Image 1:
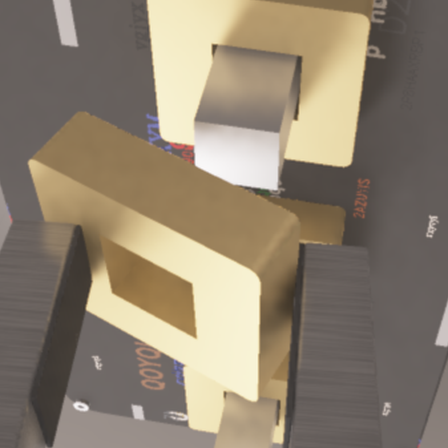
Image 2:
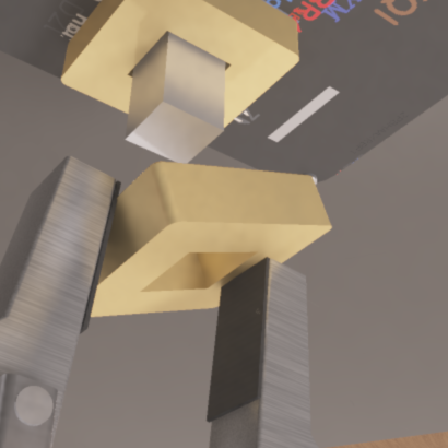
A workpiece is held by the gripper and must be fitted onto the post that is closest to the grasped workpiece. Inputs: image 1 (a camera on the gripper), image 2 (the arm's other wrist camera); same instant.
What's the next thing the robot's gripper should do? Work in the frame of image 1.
Tilt the workpiece's rear end 20° to the right and 6° nearer to the camera, pivoting on its leading end. Shift the workpiece 3.2 mm to the right. Then guide it straight on.
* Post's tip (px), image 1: [236, 156]
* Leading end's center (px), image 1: [191, 236]
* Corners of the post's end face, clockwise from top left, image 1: [193, 120], [279, 133], [277, 190], [196, 178]
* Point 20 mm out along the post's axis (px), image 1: [208, 261]
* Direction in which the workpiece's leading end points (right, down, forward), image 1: [0.49, -0.67, 0.56]
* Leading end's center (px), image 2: [182, 218]
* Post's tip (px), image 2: [174, 135]
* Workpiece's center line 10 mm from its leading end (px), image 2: [198, 271]
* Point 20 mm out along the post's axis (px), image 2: [167, 227]
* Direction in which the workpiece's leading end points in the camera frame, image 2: [-0.31, -0.86, 0.40]
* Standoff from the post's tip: 16.7 mm
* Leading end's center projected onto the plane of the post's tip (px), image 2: [187, 143]
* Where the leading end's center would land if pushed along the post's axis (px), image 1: [216, 151]

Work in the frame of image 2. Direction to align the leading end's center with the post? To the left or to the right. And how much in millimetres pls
Left, 2.4 mm

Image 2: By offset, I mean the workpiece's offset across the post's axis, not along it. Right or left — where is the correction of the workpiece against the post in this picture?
Left
